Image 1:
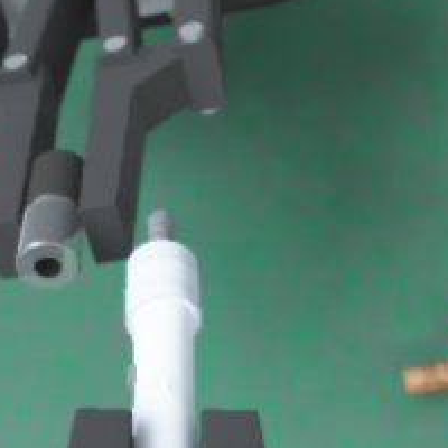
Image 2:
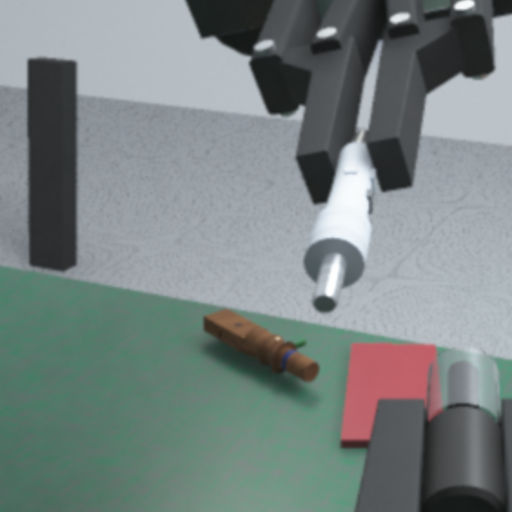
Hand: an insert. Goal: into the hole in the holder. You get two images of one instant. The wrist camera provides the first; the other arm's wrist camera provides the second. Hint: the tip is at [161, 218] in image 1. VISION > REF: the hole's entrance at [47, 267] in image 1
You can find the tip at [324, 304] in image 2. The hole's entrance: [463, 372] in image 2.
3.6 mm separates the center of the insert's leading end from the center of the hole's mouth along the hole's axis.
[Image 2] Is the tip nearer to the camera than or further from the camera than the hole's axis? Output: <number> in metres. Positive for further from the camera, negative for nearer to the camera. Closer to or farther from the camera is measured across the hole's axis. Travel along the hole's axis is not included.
-0.0064

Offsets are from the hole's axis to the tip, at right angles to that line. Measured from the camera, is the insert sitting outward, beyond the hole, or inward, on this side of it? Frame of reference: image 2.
Inward

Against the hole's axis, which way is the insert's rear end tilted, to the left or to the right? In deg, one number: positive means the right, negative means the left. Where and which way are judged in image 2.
-1

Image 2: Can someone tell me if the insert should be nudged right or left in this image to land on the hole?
It should be nudged right.

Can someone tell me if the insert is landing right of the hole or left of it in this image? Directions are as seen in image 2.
It's landing left of it.
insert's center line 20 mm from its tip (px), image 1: [163, 324]
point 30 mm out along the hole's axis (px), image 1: [24, 434]
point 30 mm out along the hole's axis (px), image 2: [463, 251]
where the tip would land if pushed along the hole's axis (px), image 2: [320, 320]
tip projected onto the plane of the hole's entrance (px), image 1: [161, 201]

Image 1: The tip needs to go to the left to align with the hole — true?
yes

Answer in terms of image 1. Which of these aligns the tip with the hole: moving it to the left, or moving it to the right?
left
